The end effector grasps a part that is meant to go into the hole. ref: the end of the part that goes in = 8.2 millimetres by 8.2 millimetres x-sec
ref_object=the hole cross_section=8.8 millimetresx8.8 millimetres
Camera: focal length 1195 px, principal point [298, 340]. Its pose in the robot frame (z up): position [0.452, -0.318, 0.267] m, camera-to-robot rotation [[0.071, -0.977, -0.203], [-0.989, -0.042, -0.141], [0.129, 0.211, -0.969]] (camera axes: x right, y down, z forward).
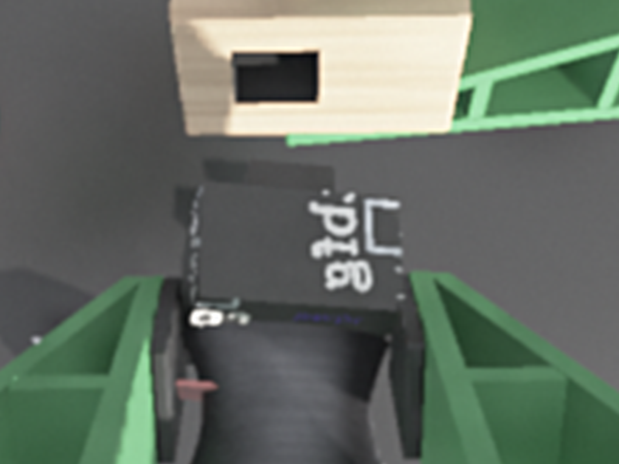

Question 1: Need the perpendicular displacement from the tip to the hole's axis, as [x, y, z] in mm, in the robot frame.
[1.3, 0.9, 1.8]
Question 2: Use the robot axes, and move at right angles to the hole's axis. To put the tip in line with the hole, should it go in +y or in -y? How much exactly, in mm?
+y, 0.9 mm
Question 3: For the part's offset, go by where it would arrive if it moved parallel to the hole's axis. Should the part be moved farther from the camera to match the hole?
No
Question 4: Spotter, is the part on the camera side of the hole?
No
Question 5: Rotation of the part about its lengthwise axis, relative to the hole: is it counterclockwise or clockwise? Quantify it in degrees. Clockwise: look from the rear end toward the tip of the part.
Clockwise, 12°
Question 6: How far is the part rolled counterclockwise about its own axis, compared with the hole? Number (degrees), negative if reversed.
-12
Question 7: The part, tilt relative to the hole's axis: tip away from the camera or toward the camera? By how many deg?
Toward, 1°
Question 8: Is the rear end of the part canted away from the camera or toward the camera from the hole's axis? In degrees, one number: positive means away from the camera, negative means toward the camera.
1
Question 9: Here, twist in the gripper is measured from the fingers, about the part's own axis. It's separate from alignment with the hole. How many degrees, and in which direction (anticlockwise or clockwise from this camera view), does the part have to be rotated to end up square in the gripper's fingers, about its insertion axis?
12°, anticlockwise
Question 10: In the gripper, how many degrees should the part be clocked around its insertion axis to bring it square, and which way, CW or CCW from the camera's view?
12° CCW
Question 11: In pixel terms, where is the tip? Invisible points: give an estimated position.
[283, 183]
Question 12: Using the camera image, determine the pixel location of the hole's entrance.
[276, 78]
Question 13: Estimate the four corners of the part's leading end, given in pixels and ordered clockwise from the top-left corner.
[251, 159], [331, 166], [314, 206], [238, 200]
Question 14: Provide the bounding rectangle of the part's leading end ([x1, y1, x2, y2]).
[238, 159, 331, 206]
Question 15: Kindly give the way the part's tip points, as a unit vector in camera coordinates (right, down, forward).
[-0.02, -0.92, 0.39]
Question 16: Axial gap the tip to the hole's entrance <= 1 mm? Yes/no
No
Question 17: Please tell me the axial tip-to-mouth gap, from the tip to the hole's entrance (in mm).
10.8 mm
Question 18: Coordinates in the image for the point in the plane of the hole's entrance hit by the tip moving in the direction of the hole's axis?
[282, 92]
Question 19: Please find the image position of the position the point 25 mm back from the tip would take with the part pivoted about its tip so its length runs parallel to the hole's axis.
[288, 425]
